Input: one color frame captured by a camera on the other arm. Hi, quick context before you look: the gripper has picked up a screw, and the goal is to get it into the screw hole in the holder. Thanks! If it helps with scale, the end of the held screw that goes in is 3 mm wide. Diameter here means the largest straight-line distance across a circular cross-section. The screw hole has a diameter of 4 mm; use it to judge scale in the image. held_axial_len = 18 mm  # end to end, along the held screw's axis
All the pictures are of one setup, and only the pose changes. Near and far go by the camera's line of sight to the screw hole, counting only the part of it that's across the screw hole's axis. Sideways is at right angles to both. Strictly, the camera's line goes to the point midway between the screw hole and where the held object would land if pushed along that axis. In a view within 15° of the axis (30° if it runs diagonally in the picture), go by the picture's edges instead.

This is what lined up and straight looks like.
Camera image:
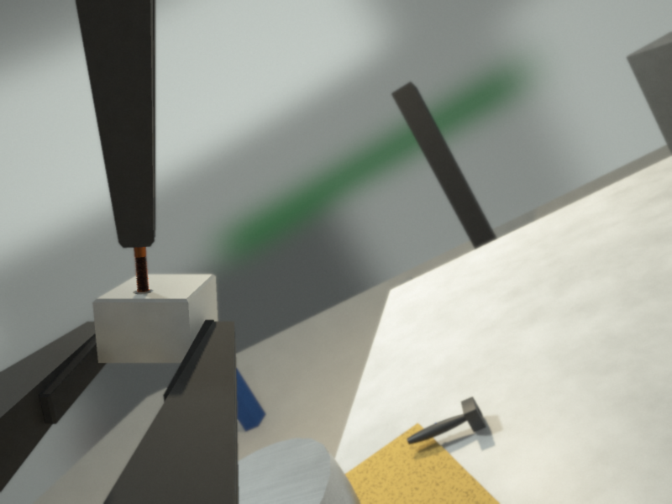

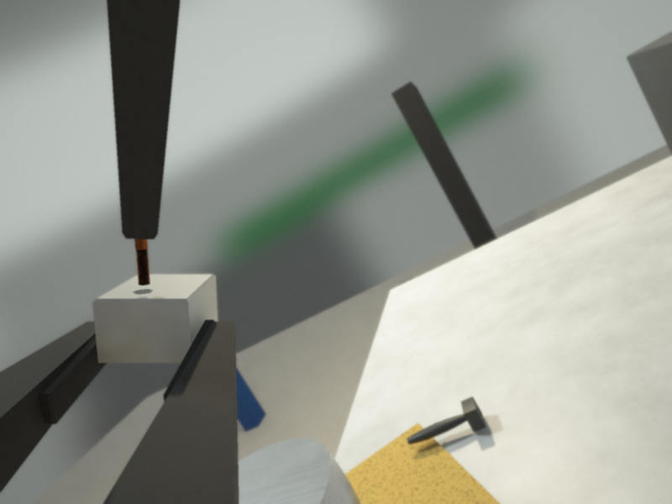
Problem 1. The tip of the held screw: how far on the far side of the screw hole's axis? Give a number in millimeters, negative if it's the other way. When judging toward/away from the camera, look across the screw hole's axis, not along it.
-1.8
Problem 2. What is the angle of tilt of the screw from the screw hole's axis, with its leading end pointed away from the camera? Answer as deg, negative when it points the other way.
0.0
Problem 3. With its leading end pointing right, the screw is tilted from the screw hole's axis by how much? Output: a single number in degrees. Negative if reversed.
0.0

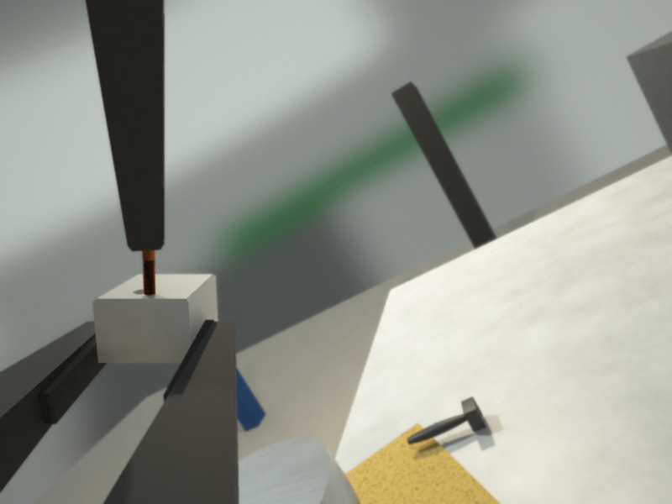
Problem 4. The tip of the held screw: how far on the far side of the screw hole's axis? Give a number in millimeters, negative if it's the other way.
-3.7
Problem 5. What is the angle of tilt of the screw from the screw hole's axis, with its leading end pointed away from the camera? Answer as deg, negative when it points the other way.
6.5
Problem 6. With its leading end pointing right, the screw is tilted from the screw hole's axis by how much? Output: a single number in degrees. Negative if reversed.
-2.3

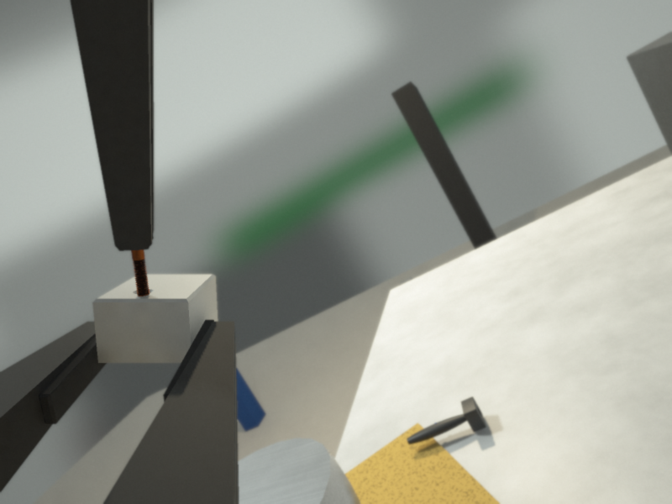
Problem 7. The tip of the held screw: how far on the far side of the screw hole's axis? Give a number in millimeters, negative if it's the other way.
-4.2
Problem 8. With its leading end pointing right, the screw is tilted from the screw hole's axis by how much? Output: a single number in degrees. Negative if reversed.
2.9

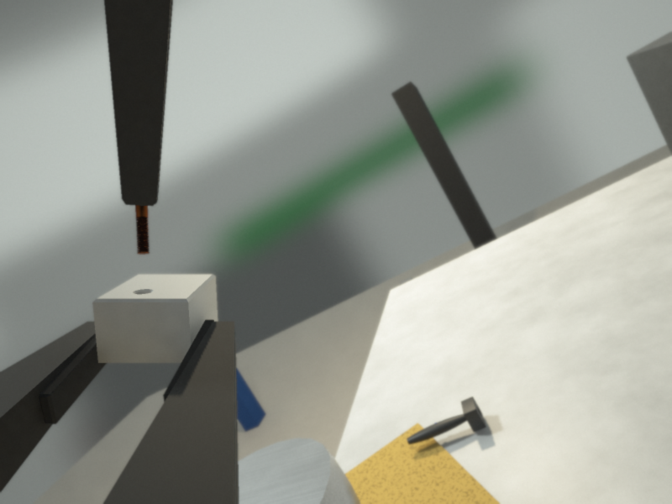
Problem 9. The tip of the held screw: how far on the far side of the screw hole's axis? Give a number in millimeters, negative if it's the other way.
-3.0
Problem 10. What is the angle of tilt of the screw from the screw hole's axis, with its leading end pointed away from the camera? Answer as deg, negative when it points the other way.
-18.6
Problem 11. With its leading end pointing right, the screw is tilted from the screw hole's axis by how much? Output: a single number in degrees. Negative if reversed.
-2.1

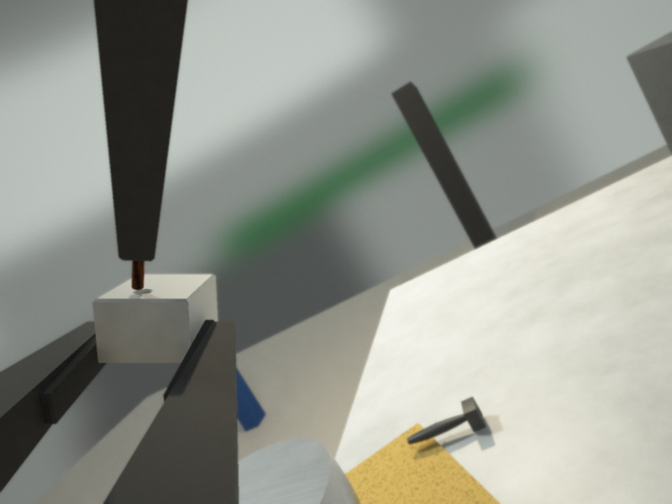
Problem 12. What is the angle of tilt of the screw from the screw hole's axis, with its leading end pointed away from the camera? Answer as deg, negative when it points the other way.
18.6
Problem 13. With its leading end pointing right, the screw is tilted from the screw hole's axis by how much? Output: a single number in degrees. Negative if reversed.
-5.0

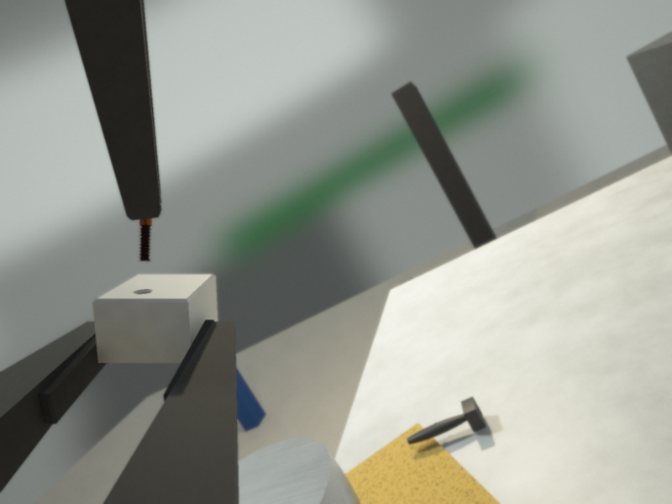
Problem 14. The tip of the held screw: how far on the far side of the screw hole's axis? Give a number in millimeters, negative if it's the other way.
-1.5
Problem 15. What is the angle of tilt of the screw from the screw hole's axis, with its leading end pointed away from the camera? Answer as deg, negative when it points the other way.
-10.3
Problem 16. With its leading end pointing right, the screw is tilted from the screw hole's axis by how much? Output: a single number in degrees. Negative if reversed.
-5.6

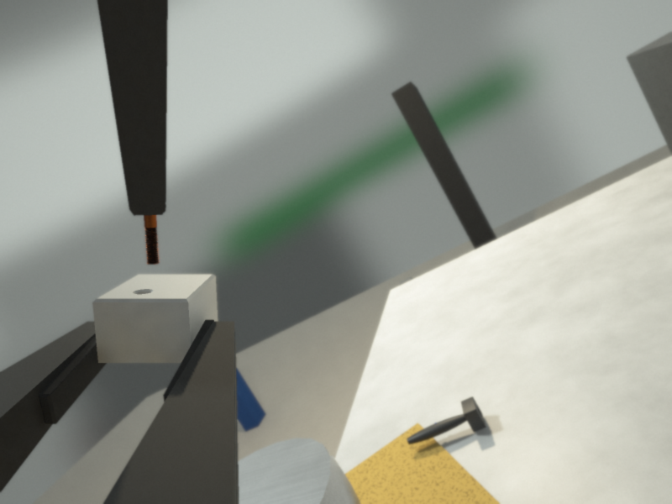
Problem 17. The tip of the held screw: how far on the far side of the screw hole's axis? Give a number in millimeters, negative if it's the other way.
-4.3
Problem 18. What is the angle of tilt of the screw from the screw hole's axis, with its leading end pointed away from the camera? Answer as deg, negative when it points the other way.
0.0
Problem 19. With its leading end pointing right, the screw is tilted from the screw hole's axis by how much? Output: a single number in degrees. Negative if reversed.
-0.6
